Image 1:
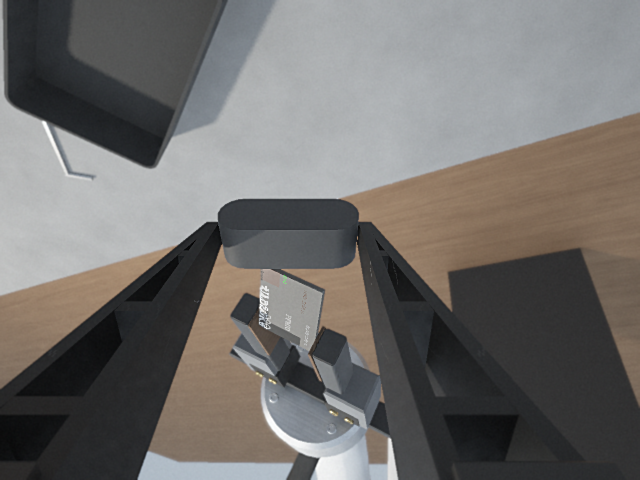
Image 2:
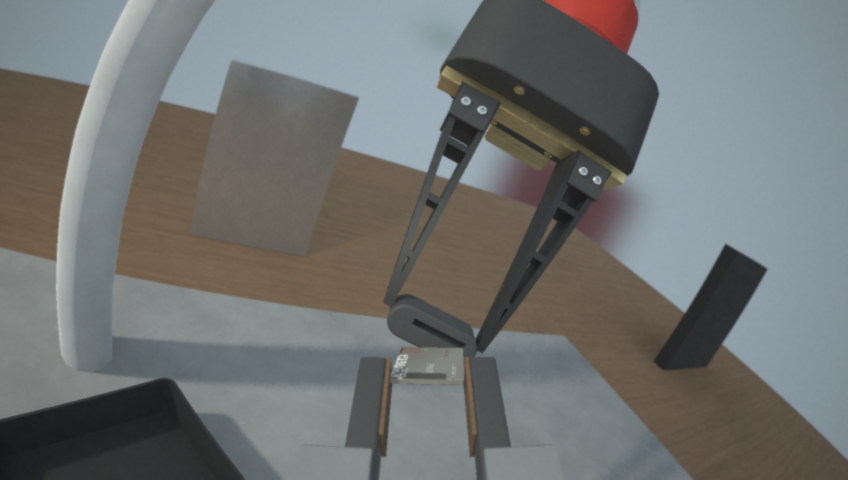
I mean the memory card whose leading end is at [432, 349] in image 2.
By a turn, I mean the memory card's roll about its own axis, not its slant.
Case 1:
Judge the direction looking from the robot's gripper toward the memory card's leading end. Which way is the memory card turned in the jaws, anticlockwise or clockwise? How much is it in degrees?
Clockwise, 0.2°
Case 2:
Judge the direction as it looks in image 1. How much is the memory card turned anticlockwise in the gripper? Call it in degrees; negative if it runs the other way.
0.2
